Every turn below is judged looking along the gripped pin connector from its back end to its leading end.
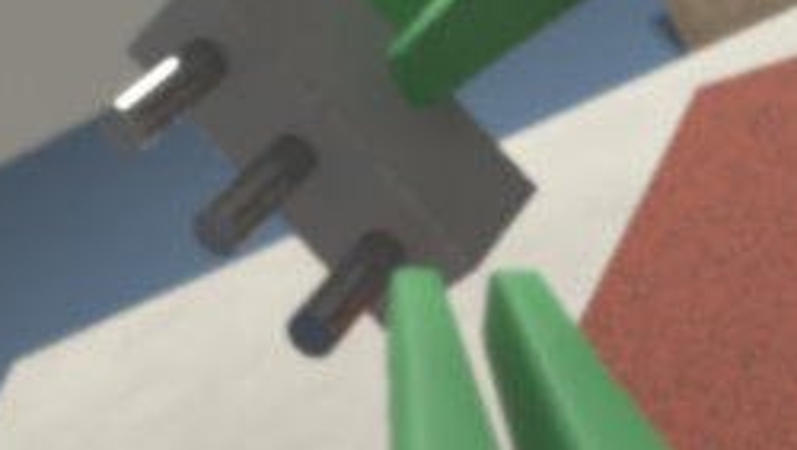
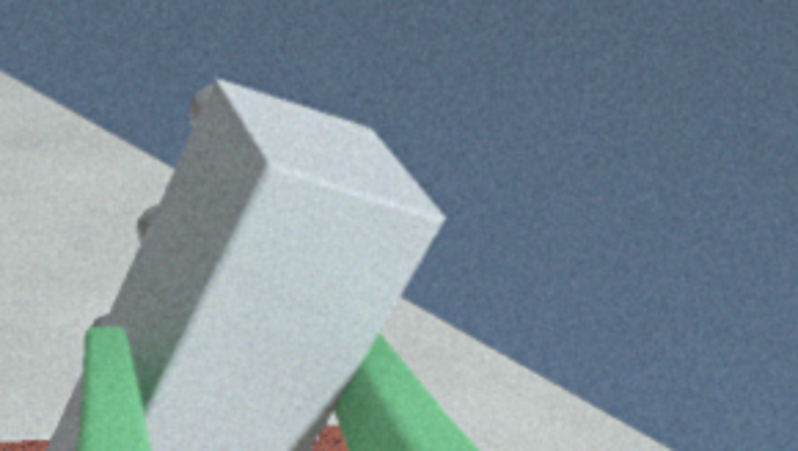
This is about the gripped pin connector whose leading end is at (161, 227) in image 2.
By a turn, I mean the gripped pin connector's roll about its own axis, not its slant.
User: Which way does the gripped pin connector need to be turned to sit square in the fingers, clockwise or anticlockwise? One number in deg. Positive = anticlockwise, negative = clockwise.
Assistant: +19
